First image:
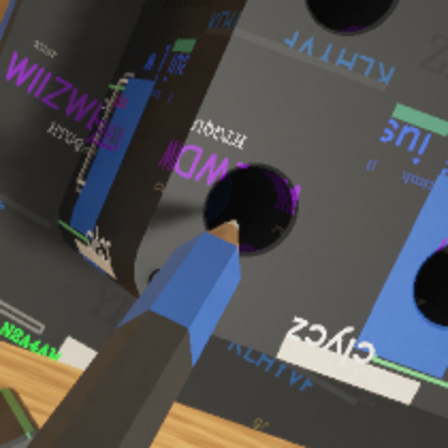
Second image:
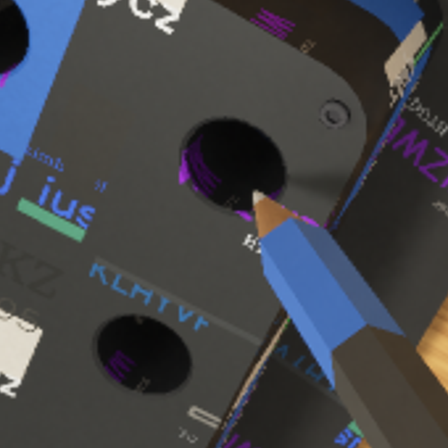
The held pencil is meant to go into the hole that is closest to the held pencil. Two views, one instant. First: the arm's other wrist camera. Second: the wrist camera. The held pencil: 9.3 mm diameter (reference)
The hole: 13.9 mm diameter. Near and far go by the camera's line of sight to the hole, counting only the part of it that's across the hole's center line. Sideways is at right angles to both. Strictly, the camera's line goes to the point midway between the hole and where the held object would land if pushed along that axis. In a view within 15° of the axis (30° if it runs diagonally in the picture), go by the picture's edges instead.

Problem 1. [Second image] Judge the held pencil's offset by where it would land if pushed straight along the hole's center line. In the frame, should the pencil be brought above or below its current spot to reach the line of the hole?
Above
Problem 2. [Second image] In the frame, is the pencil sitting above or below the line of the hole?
Below
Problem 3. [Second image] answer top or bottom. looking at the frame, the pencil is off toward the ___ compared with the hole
bottom
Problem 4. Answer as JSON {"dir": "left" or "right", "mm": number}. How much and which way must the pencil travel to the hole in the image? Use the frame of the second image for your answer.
{"dir": "left", "mm": 5.7}
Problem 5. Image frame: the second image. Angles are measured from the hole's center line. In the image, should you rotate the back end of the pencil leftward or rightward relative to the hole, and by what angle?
Leftward, 30.5°
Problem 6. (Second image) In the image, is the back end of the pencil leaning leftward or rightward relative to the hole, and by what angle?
Rightward, 30.5°
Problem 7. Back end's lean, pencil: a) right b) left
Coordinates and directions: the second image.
a
